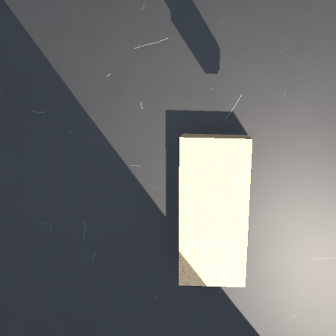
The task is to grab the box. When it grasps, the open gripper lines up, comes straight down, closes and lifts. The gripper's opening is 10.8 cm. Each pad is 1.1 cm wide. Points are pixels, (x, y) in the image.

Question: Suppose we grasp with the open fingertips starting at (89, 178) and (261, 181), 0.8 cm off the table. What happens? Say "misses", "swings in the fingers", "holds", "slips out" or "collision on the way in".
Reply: holds
